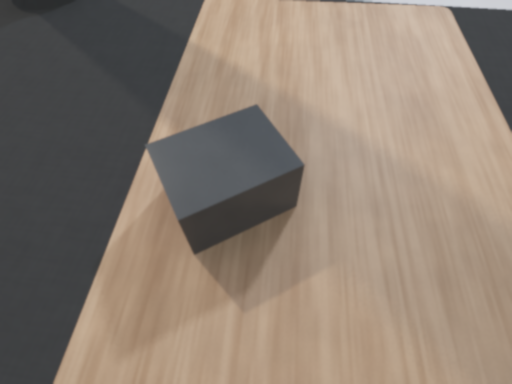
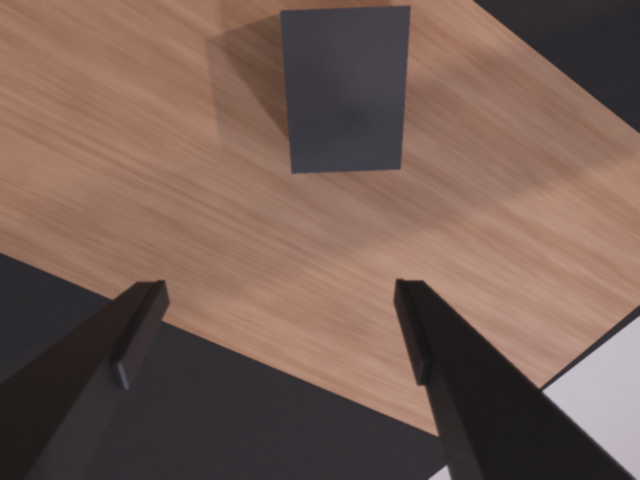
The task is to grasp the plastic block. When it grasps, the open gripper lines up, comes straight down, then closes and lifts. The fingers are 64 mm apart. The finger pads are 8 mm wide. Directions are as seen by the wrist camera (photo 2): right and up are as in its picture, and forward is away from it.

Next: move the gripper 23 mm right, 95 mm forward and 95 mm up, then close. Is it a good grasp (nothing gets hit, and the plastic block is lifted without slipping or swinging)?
Yes.

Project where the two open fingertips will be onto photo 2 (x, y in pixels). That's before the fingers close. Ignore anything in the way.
[281, 83] and [406, 83]

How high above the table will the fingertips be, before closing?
11 mm

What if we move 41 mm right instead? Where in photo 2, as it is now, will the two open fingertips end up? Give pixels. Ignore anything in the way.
[315, 291] and [539, 290]
